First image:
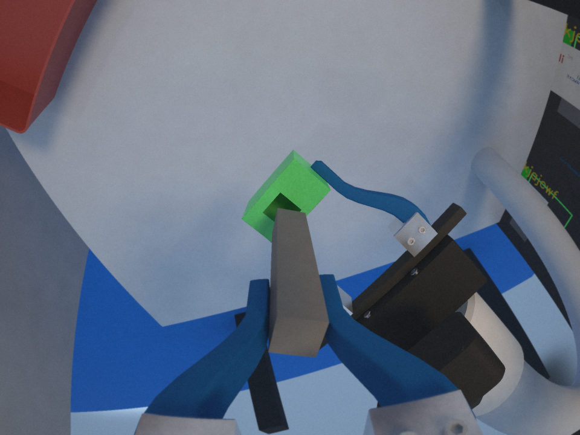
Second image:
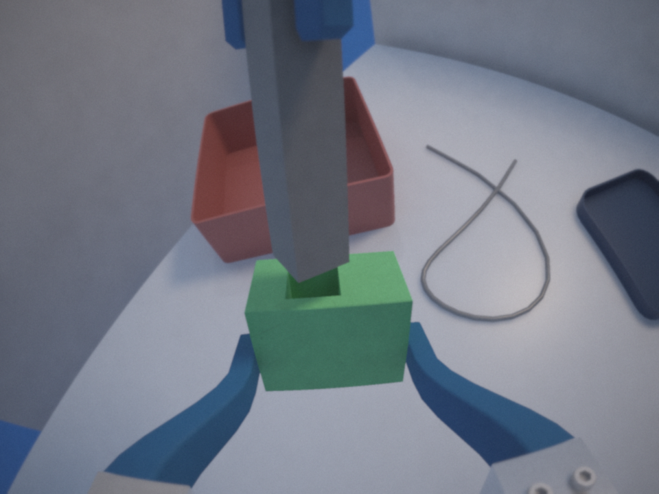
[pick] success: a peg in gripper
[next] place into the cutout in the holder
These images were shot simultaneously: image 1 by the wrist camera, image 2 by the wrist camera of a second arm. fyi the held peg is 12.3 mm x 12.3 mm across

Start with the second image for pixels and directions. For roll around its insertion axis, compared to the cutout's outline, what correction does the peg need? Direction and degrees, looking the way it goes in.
Clockwise 29°
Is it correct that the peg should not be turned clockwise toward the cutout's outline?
No
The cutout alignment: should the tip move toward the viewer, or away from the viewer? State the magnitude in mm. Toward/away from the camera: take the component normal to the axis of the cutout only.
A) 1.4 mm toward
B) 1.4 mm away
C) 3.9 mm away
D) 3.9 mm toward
C
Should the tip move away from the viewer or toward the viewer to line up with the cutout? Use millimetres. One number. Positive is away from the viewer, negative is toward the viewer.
3.9
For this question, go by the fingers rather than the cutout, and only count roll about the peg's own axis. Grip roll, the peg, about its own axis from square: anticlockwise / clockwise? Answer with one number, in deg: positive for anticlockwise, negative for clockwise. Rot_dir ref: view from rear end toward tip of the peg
-15
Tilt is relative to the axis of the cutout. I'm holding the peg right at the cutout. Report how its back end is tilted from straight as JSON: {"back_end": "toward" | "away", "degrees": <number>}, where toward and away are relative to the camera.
{"back_end": "toward", "degrees": 2}
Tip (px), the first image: [288, 223]
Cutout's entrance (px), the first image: [282, 211]
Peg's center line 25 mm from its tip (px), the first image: [290, 250]
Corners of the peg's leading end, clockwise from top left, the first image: [277, 207], [305, 212], [299, 238], [272, 233]
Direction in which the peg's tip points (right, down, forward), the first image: [-0.03, -0.38, 0.92]
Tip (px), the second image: [310, 258]
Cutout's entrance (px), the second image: [312, 281]
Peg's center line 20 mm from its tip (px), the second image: [302, 171]
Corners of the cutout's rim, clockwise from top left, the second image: [287, 268], [337, 265], [341, 295], [285, 299]
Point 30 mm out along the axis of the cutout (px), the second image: [301, 158]
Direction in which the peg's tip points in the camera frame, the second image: [0.05, 0.84, 0.54]
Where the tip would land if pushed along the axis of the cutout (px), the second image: [313, 291]
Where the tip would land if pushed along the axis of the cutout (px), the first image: [288, 216]
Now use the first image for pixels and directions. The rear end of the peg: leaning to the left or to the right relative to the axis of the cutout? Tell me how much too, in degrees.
2 degrees right
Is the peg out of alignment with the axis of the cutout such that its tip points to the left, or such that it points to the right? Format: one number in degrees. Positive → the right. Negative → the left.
-2
